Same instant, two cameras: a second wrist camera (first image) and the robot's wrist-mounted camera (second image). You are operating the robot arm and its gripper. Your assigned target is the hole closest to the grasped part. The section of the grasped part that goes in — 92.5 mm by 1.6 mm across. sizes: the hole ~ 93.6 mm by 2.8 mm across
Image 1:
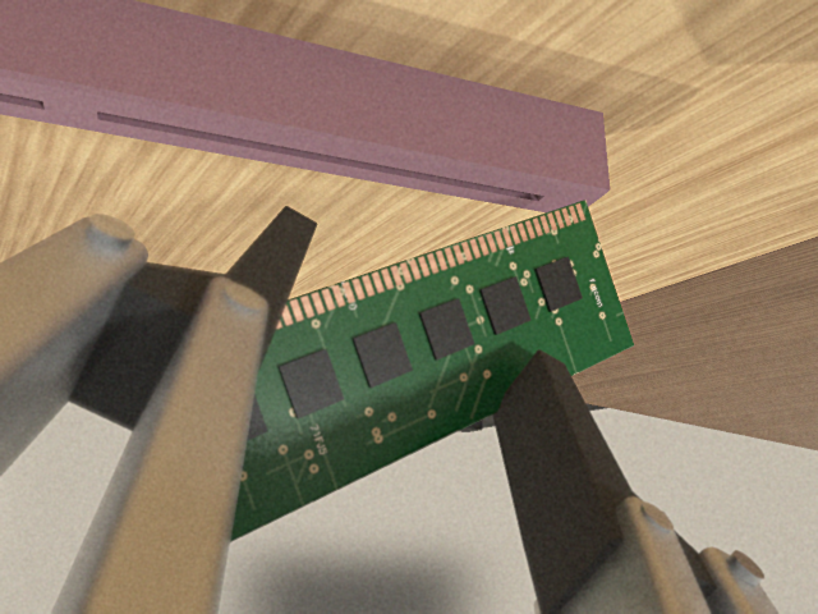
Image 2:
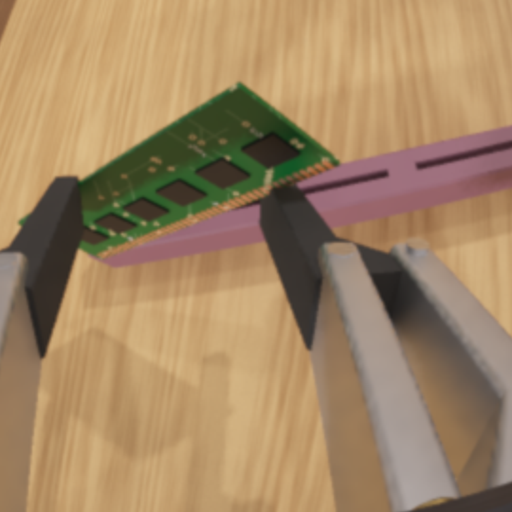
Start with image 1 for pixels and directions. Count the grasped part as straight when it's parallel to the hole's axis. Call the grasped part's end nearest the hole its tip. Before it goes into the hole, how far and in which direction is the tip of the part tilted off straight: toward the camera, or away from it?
20° toward the camera
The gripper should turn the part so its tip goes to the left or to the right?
So the tip goes to the right.
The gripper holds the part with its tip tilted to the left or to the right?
The tip is tilted to the left.
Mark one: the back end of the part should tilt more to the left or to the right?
left
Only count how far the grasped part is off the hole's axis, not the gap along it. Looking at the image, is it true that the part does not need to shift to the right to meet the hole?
Yes
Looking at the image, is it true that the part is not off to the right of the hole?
No
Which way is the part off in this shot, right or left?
It's off to the right.
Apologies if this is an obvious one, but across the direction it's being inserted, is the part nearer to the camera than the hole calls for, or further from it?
nearer
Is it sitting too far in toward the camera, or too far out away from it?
Too far in toward the camera
